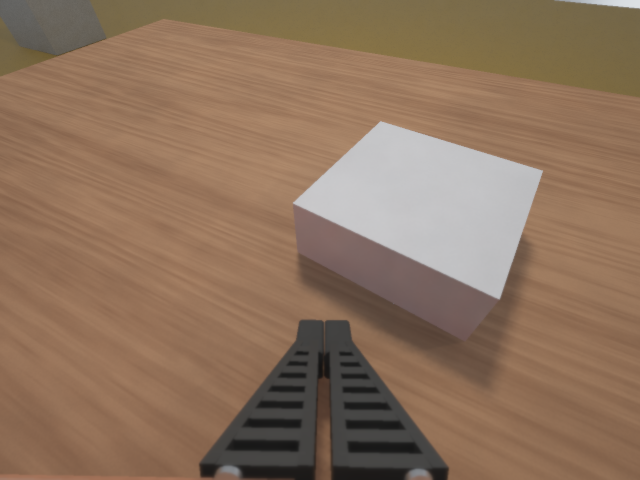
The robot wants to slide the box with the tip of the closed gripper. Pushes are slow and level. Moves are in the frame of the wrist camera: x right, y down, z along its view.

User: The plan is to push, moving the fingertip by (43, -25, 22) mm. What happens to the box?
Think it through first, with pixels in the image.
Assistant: The push goes from (324, 331) to (410, 267).
In the image, it goes mostly right.
The center of mass is at (415, 212). Projected to the push's height, it's at (411, 225).
The push's line passes below the center of mass.
Pushing right, below the center of mass, turns it counterclockwise.
Answer: It slides, and turns counterclockwise by about 15° (seen from above).
